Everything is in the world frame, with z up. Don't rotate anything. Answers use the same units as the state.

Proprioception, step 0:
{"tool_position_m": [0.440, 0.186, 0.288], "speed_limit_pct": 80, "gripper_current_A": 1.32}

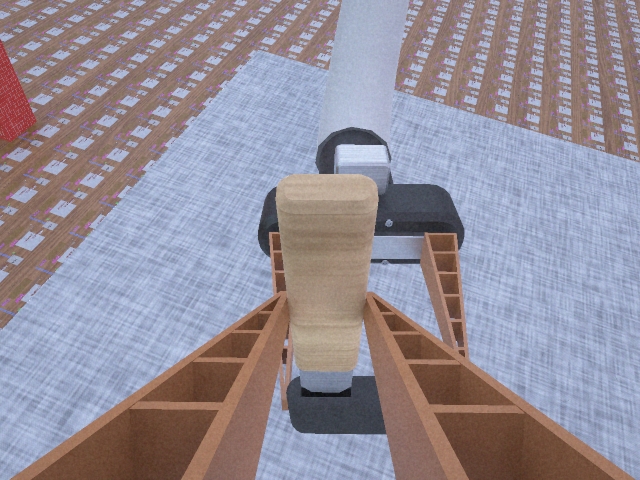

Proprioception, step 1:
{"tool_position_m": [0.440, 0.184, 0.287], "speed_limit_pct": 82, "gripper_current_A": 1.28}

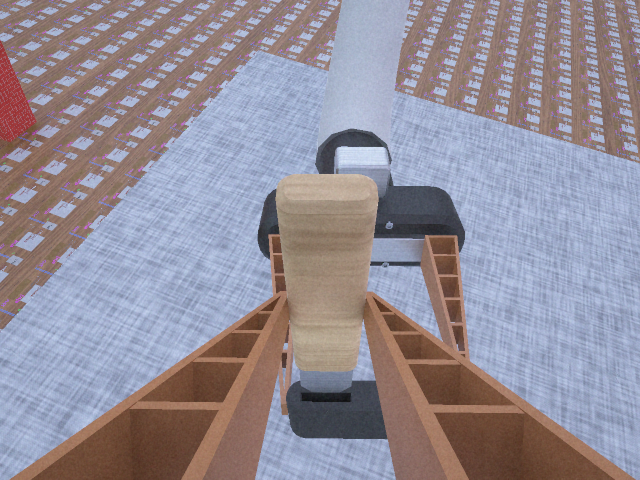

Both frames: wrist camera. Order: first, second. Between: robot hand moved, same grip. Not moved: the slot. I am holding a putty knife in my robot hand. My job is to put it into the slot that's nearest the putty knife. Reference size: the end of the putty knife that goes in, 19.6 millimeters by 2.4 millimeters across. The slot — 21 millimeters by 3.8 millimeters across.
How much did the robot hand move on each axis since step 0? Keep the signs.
[0.000, -0.002, -0.001]
